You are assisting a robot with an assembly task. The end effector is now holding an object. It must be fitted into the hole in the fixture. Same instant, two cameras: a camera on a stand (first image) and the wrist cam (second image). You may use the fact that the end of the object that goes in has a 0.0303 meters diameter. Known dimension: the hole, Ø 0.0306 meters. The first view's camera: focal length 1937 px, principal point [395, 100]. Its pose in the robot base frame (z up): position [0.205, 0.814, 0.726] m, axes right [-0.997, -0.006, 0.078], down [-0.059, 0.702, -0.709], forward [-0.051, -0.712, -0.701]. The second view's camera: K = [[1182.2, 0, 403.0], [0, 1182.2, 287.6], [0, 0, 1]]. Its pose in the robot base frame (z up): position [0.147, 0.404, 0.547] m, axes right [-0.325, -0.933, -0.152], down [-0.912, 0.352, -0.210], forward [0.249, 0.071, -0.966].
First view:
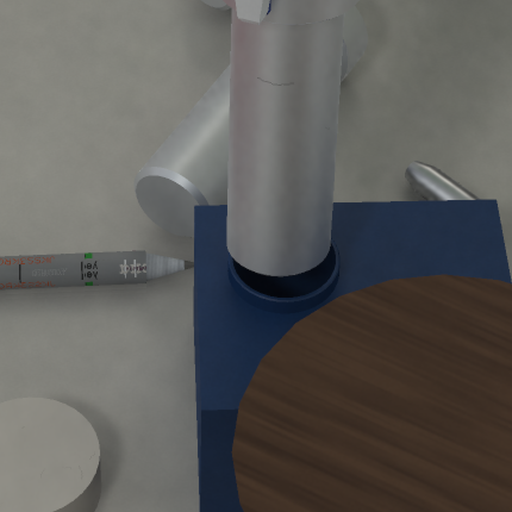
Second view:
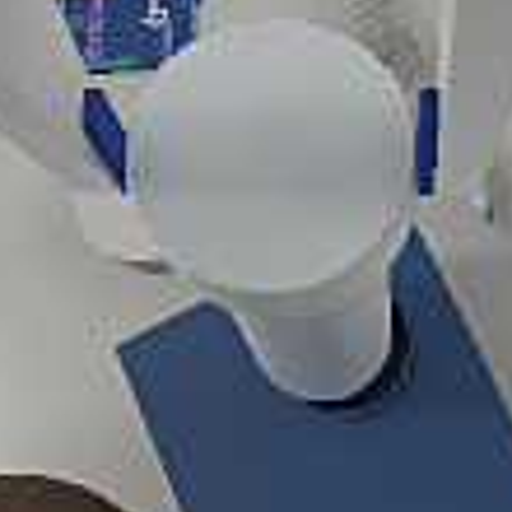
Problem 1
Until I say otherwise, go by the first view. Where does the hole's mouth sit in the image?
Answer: [284, 257]
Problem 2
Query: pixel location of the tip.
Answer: [278, 247]
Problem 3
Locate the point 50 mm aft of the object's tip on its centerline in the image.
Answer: [284, 108]
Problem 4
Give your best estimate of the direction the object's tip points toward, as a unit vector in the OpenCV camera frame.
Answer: [-0.07, 0.82, 0.57]
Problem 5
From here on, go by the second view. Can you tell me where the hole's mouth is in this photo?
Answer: [341, 344]
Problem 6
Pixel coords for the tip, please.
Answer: [322, 335]
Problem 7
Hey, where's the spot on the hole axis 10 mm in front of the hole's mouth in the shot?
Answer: [332, 337]
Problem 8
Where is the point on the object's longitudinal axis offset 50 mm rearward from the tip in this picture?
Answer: [304, 268]
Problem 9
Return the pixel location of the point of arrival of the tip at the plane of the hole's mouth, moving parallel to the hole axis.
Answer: [329, 340]
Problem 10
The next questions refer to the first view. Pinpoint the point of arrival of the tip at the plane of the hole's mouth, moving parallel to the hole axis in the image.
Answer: [277, 263]
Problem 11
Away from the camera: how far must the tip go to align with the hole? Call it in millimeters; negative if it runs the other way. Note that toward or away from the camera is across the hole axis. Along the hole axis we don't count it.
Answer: 2.3
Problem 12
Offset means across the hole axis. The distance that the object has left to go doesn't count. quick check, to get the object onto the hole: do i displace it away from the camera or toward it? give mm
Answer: away from the camera, 2.3 mm
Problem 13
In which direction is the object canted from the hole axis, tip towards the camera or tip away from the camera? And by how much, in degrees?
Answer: towards, 9°
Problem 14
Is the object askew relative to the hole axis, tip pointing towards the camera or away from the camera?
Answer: towards
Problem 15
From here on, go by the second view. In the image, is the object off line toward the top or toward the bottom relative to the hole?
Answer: Toward the top
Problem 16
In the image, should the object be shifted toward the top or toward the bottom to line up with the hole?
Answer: Toward the bottom
